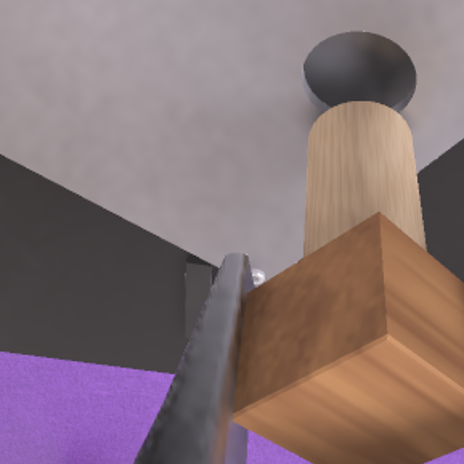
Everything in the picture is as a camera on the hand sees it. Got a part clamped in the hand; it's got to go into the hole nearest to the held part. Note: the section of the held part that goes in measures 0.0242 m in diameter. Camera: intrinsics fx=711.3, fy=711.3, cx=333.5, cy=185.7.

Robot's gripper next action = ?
Tilt the part's tail end 4.5° left and 4.0° away from the camera, pivoting on its tip. Shift the part 1.5 mm left and 16.4 mm toward the camera. Then push it straight in.

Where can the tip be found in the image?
[359, 143]

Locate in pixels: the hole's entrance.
[358, 80]

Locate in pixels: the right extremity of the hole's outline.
[416, 85]

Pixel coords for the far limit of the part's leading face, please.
[356, 182]

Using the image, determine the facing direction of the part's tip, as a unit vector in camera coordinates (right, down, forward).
[0.00, -0.67, 0.74]

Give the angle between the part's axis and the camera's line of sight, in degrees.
38.5°

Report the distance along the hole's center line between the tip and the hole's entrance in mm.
2.3 mm

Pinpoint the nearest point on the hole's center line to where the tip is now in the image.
[358, 86]

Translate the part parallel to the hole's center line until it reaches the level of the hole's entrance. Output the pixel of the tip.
[360, 137]
